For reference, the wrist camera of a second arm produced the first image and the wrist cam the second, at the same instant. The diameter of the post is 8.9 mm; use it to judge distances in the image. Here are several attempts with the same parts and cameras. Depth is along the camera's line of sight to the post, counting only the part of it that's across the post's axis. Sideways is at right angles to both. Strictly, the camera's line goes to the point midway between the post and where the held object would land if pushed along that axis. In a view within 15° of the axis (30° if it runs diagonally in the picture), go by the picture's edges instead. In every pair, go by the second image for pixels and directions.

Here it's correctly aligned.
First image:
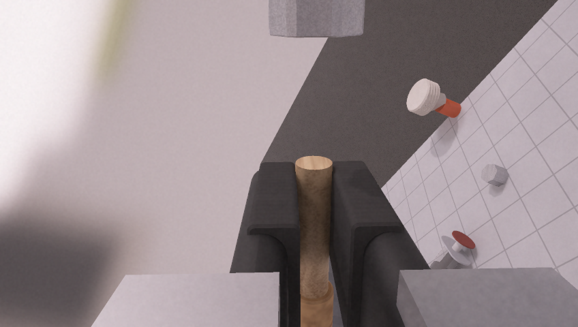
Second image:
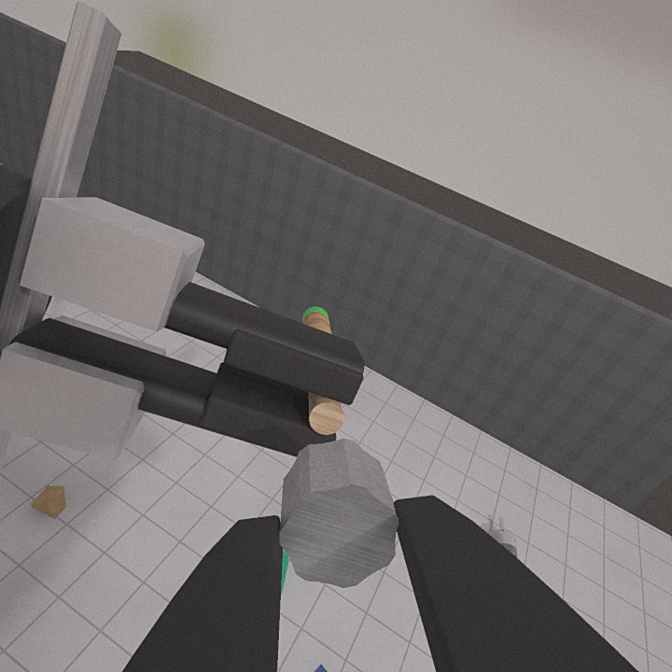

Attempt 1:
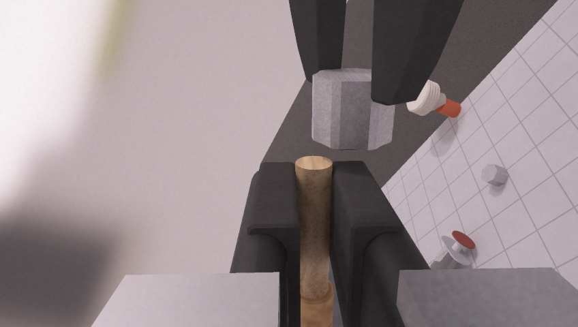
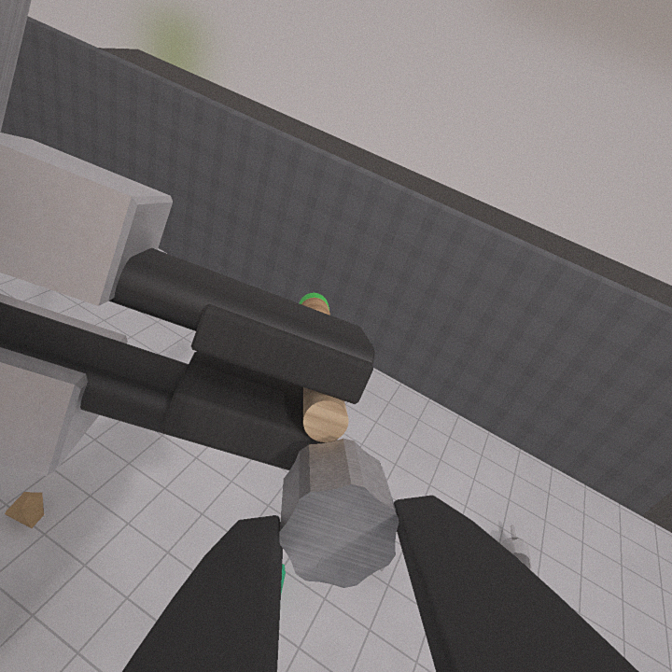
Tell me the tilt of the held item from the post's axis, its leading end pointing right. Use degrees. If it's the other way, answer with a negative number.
0
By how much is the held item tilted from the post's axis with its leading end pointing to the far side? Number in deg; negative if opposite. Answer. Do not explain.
0
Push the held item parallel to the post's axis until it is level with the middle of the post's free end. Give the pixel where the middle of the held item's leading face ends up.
[332, 471]
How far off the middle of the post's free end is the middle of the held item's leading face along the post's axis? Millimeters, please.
4.3 mm

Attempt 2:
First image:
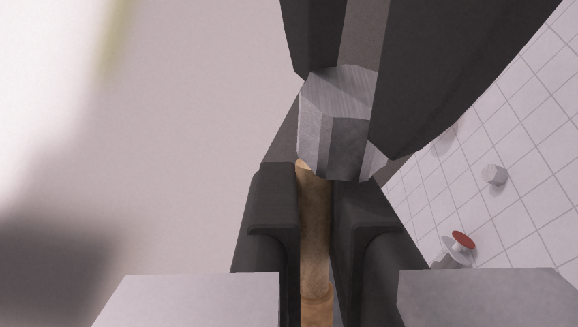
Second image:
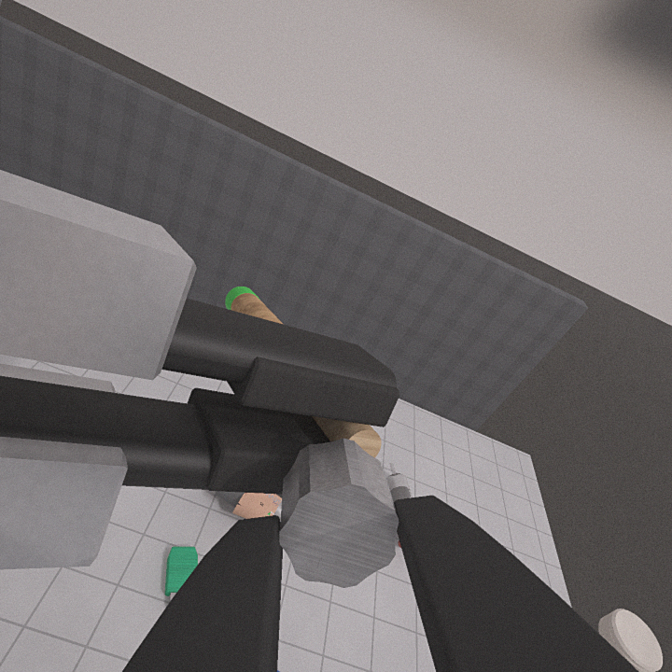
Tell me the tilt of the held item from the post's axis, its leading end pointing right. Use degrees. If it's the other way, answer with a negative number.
13
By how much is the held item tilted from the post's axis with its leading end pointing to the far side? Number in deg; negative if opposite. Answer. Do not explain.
16
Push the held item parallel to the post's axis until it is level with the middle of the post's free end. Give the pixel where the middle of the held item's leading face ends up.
[323, 467]
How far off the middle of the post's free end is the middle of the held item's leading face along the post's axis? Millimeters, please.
5.3 mm

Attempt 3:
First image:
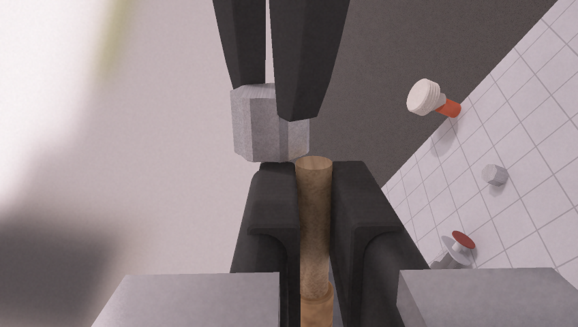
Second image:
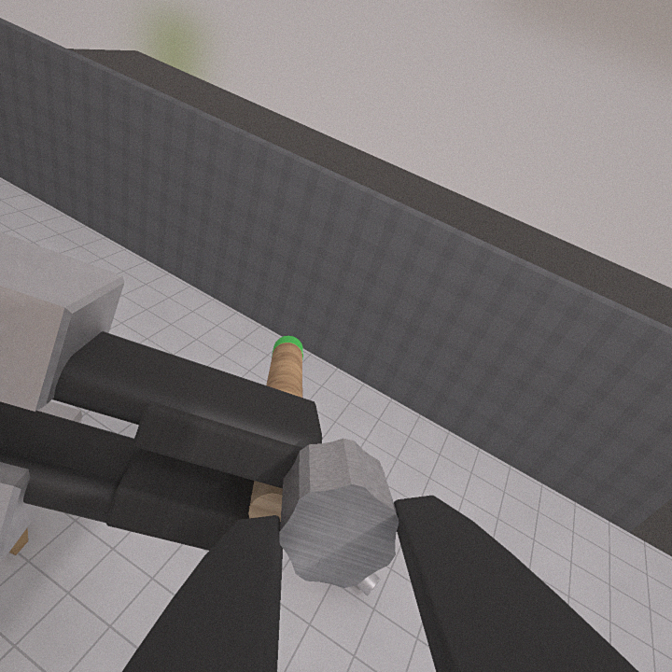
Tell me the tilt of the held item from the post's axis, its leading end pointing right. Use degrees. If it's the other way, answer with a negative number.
0
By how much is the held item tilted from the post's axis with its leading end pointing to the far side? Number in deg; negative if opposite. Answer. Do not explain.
0
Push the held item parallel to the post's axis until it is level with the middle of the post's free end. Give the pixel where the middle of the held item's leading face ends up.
[334, 483]
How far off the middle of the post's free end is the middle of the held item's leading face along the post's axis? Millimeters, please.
0.2 mm

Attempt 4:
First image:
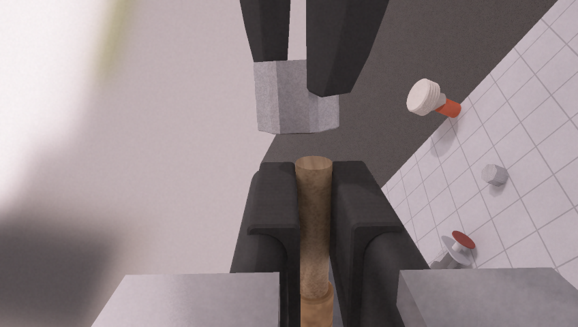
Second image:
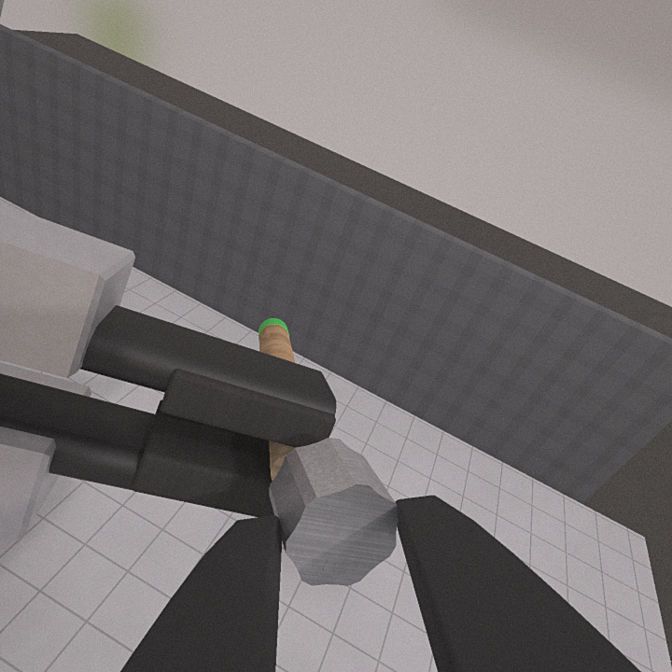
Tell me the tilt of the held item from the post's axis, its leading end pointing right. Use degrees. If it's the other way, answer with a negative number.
-8
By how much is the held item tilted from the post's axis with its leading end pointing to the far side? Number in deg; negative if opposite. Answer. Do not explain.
-2
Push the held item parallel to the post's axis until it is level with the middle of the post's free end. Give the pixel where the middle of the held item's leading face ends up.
[315, 462]
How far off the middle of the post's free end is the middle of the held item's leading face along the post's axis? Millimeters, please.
7.7 mm

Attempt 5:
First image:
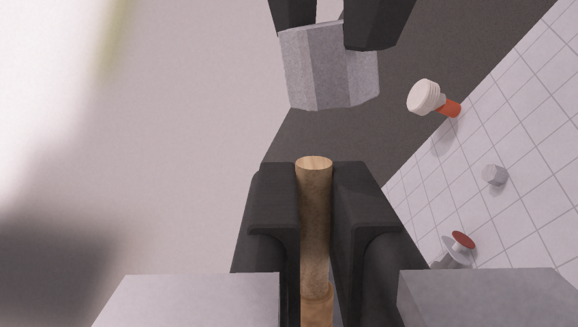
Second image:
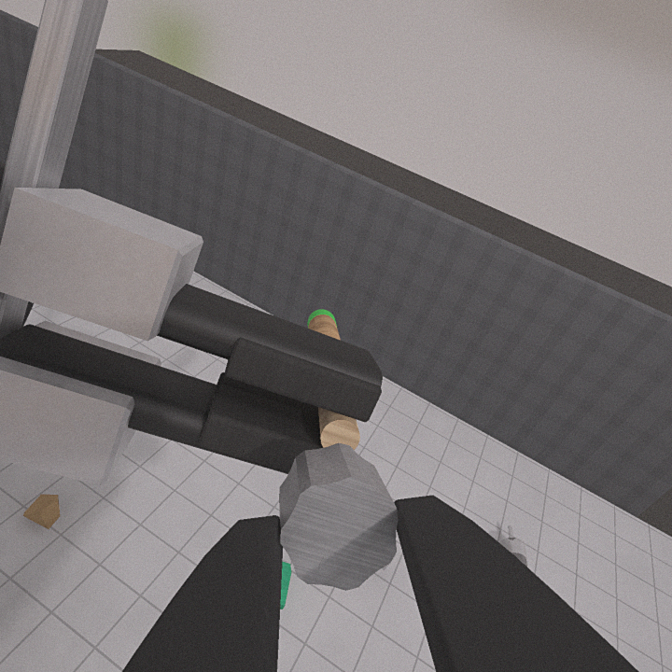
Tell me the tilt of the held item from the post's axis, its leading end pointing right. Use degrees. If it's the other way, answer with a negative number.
-4
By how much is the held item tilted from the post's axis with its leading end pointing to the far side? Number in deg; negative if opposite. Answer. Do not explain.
7
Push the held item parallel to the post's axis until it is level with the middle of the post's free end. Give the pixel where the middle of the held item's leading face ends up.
[326, 450]
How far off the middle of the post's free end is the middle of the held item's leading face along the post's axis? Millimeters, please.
15.9 mm
